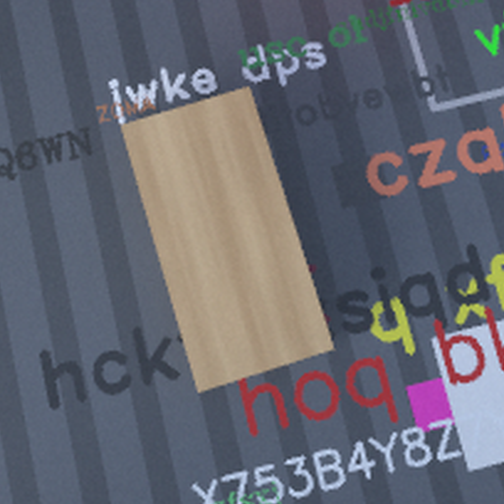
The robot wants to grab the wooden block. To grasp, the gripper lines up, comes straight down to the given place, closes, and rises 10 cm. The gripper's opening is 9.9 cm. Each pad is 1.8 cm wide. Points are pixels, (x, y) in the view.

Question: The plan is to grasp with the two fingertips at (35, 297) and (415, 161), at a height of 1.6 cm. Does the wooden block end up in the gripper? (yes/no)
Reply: yes
